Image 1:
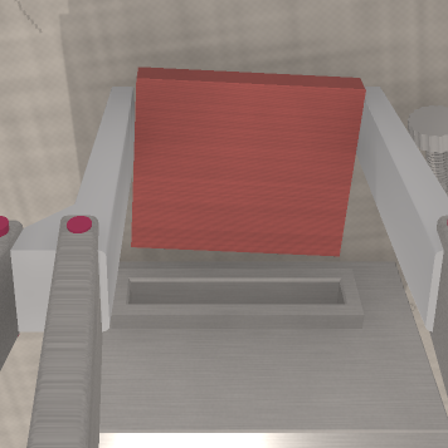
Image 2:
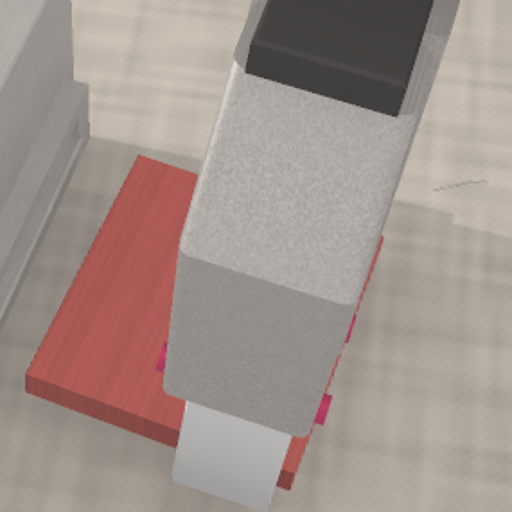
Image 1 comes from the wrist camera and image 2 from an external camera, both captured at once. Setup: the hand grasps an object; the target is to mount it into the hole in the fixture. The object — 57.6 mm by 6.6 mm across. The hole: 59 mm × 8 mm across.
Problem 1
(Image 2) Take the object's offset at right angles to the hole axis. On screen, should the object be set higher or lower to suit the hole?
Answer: higher
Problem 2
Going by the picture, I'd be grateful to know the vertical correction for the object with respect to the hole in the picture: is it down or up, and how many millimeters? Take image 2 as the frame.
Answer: Up, 3.7 mm
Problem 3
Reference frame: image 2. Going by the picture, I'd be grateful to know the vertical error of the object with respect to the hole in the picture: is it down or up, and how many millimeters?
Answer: Down, 3.7 mm
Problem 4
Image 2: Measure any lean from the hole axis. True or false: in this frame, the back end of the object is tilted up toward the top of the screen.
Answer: False
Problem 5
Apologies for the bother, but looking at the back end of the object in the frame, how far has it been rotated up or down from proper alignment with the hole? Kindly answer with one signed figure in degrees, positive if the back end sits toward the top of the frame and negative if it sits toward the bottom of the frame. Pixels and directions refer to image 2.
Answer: -4.3°
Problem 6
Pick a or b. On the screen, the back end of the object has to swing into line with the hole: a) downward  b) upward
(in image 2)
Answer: b
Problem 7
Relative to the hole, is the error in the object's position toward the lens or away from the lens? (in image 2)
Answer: Away from the lens
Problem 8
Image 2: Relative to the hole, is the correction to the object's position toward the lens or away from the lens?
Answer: Toward the lens
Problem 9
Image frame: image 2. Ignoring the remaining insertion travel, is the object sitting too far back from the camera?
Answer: Yes.
